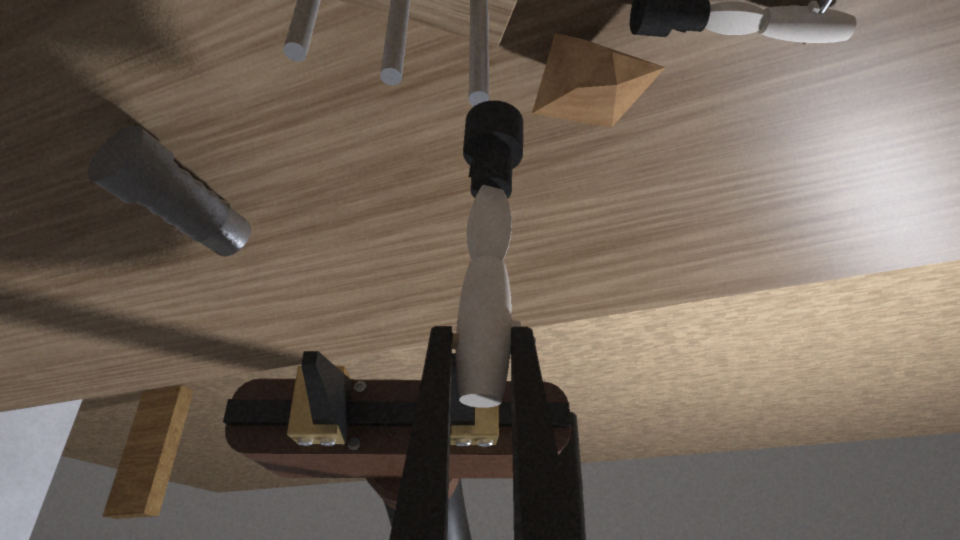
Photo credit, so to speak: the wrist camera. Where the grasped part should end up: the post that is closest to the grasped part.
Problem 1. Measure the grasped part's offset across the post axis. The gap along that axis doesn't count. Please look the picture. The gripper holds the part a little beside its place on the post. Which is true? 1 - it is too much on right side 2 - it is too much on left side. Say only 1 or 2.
1

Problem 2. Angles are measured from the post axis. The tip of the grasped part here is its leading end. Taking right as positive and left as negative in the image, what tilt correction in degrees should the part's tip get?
-3°
